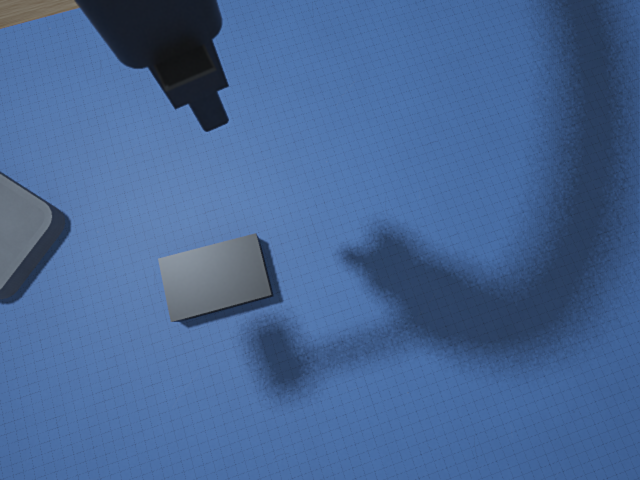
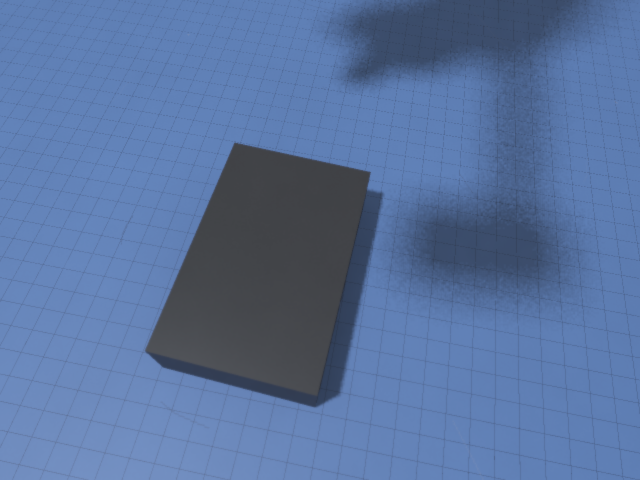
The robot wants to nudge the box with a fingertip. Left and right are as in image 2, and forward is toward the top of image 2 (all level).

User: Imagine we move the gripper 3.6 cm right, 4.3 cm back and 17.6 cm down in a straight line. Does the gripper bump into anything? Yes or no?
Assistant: Yes
